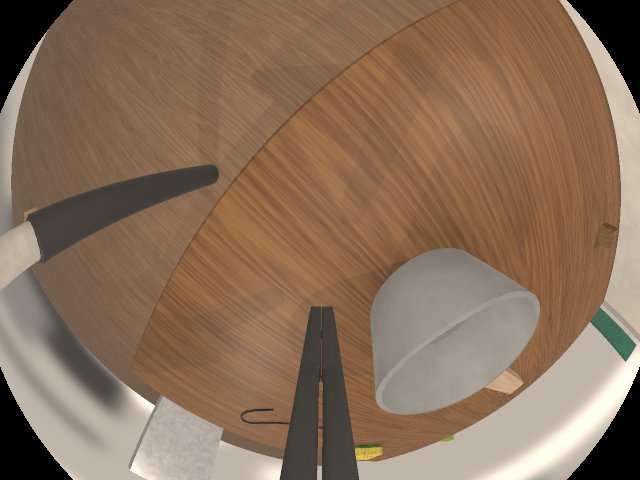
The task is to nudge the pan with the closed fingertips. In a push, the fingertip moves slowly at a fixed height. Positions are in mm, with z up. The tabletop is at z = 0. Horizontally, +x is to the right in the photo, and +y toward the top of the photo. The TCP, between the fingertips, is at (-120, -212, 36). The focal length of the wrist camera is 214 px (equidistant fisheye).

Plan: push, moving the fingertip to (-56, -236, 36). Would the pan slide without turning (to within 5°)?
Yes.

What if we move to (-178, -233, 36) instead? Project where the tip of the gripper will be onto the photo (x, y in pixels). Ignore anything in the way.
(227, 334)

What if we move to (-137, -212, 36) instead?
(289, 314)
